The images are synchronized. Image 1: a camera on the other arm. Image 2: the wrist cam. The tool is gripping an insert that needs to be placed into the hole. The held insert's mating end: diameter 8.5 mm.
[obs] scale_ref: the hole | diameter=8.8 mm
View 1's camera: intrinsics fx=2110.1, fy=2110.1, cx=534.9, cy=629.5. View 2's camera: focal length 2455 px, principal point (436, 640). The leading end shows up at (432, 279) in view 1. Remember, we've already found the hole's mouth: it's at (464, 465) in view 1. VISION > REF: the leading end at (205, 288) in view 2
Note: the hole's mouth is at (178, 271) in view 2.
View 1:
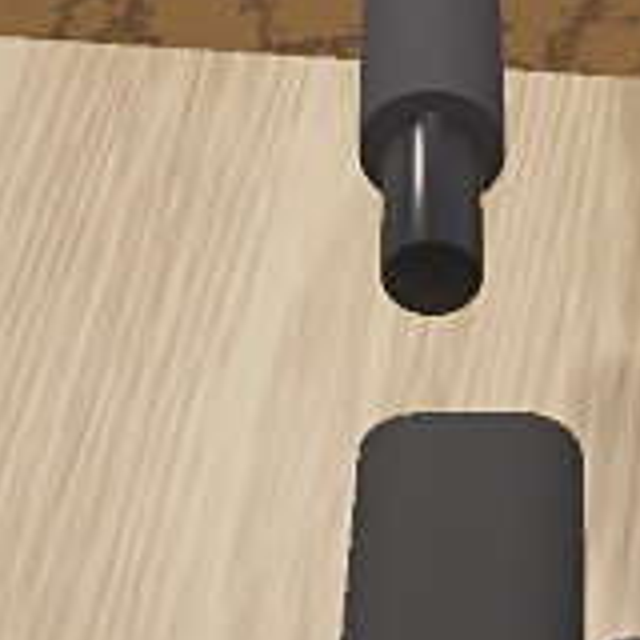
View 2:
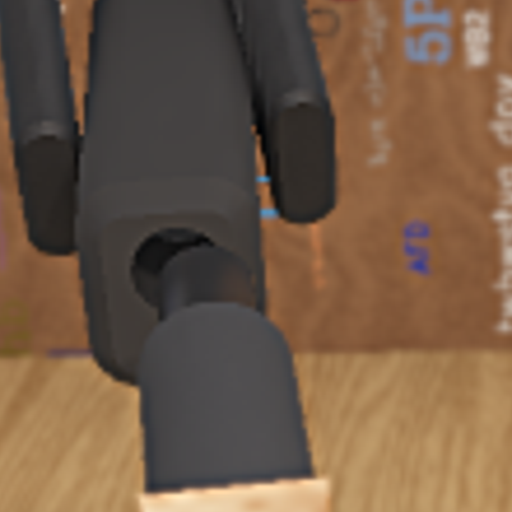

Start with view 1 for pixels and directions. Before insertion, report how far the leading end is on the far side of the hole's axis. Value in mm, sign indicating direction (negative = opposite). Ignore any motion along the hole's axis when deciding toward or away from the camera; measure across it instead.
-5.2
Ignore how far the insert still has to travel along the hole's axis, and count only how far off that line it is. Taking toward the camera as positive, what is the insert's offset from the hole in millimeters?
5.2 mm
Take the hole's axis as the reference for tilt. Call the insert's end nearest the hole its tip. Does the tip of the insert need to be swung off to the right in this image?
No.
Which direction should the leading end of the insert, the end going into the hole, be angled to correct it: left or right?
left
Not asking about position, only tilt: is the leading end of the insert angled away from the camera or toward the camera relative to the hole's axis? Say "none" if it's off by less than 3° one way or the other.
none
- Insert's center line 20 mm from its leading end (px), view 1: (432, 124)
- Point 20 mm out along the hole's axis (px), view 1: (472, 294)
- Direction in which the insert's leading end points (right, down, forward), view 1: [0.03, 0.78, -0.63]
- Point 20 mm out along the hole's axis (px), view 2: (178, 370)
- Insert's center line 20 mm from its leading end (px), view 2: (219, 394)
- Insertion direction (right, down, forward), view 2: [-0.09, -0.56, 0.83]
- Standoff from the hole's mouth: 15.7 mm
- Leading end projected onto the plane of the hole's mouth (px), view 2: (203, 214)
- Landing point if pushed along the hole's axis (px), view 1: (423, 415)
